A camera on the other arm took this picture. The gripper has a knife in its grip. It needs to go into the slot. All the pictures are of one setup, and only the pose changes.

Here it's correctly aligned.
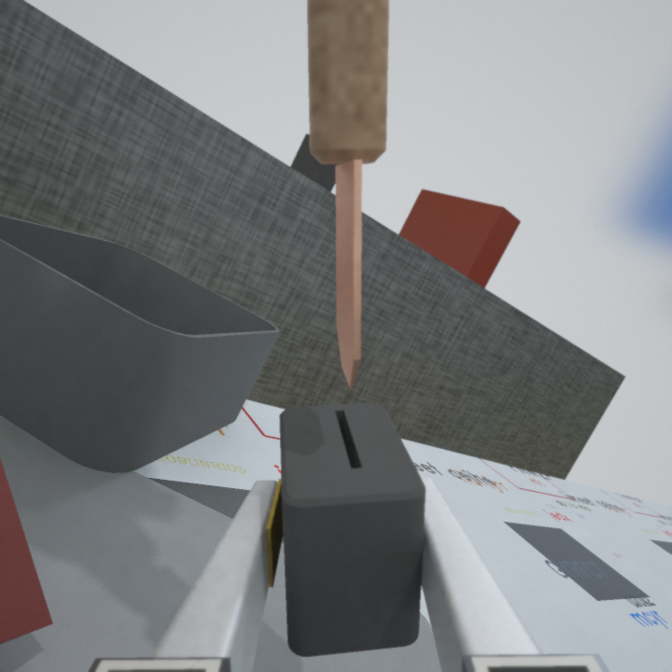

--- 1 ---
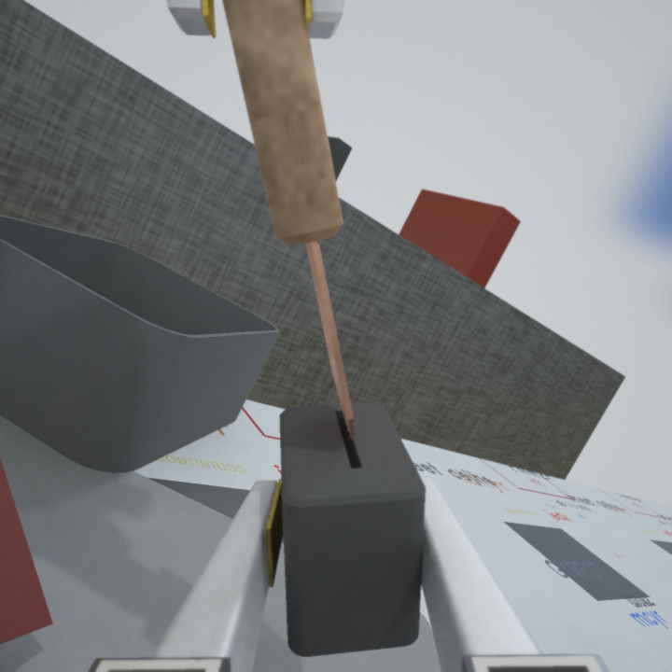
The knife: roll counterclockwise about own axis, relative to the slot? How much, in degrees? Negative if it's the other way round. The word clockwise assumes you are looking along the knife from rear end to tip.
0
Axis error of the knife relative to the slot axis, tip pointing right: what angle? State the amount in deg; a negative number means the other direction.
10
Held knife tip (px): (348,426)
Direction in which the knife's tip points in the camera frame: [0.19, 0.94, 0.30]
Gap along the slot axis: 0.3 mm

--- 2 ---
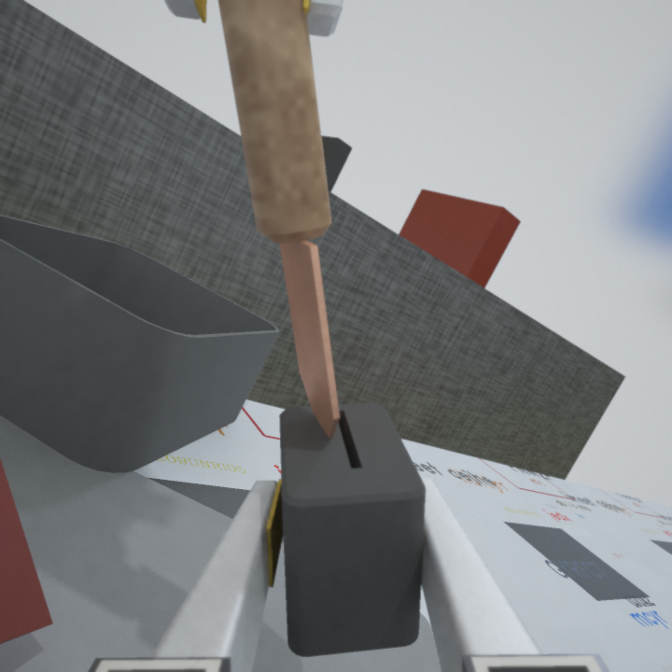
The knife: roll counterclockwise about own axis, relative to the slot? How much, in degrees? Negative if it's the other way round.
12
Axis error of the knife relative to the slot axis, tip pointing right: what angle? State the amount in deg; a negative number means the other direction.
6
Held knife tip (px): (322,424)
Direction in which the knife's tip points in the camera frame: [0.12, 0.93, 0.35]
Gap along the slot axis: 0.4 mm

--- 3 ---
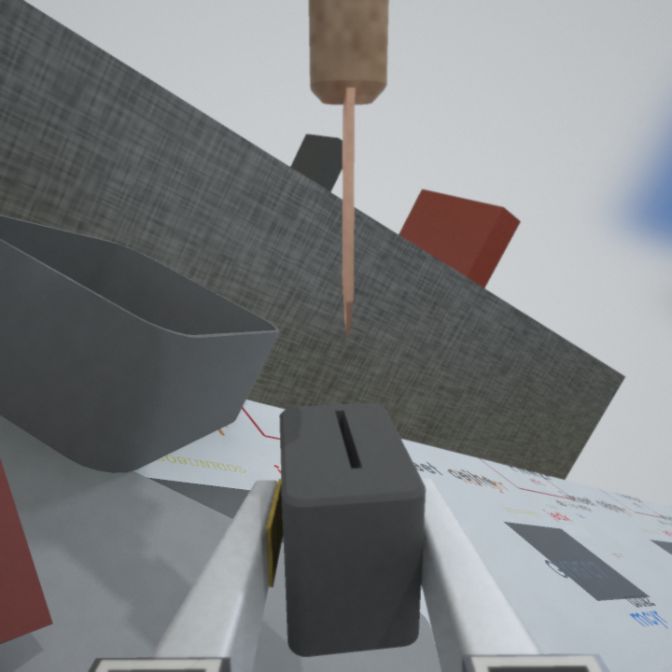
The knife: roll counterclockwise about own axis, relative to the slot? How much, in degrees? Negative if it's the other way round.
-6
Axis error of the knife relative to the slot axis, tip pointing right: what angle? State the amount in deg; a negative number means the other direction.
0
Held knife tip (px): (347,326)
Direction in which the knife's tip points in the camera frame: [0.00, 0.96, 0.28]
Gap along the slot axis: 24.0 mm

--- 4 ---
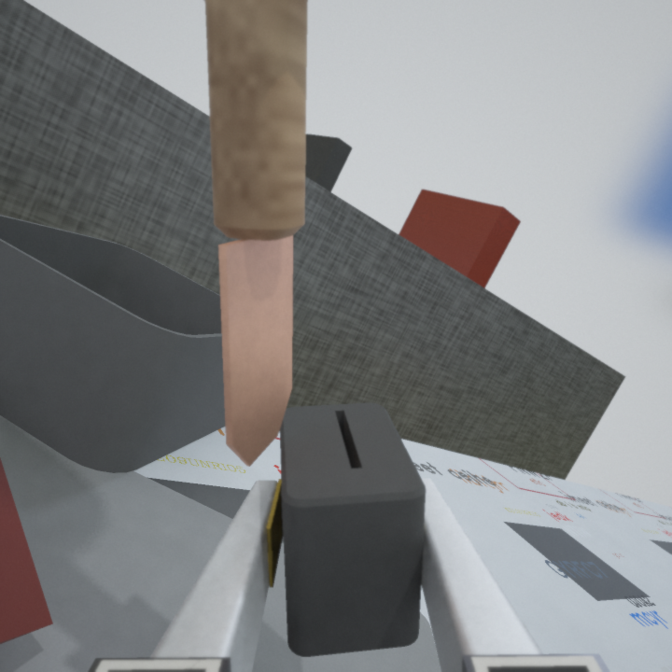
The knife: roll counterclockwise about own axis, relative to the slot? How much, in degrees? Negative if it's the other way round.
-25
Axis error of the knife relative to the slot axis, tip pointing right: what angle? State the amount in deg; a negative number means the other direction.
-2
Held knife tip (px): (263,450)
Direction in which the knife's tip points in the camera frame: [-0.03, 0.95, 0.31]
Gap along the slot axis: 1.4 mm

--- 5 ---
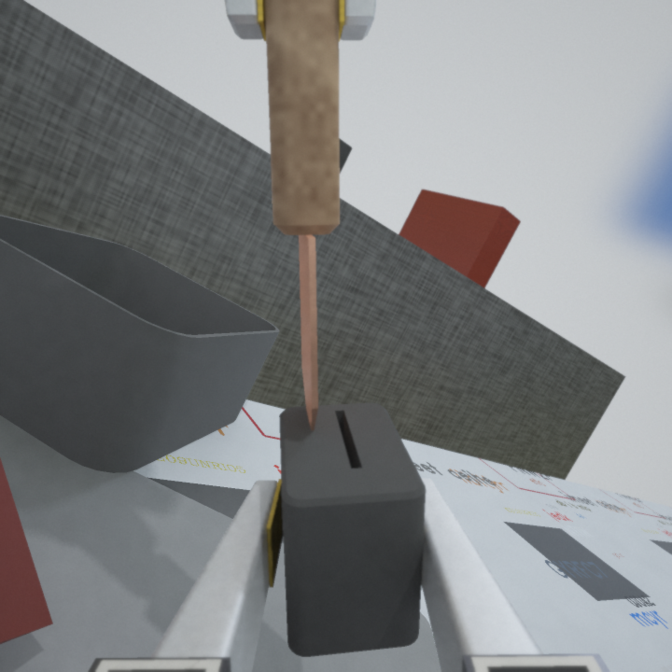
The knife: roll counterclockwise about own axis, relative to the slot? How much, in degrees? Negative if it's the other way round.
1
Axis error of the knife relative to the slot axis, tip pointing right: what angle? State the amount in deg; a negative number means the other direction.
0
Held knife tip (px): (310,418)
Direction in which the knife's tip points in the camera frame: [0.01, 0.96, 0.27]
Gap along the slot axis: 0.2 mm

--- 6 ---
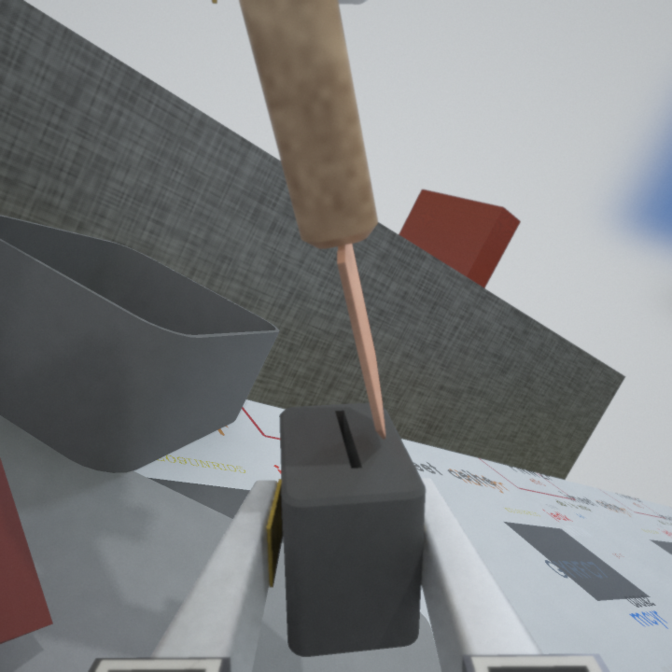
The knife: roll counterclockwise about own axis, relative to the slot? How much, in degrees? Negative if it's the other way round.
-9
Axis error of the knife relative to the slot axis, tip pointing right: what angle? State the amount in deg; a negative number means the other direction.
11
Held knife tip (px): (382,419)
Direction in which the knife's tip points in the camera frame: [0.21, 0.85, 0.49]
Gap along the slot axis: 3.3 mm

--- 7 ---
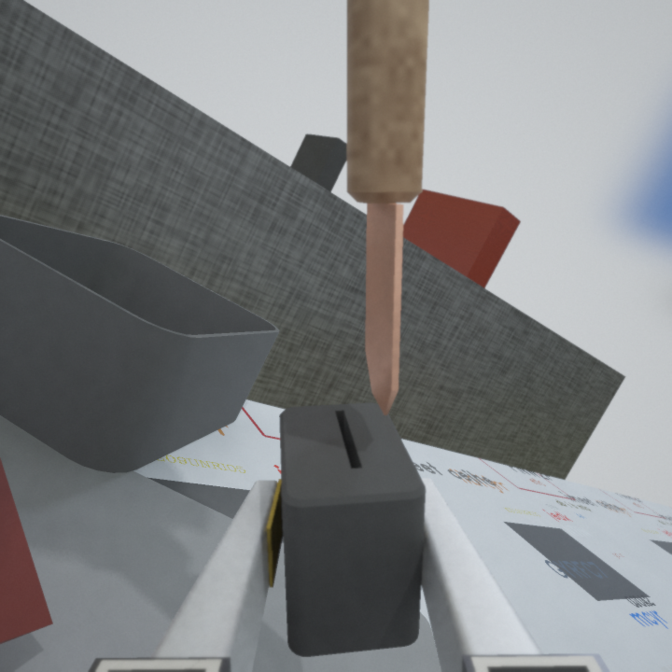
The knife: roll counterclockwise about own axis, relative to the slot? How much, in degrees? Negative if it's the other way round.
1
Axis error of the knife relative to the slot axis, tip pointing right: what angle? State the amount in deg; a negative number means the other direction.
0
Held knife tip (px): (379,403)
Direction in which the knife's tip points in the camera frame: [0.01, 0.96, 0.28]
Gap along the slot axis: 6.3 mm
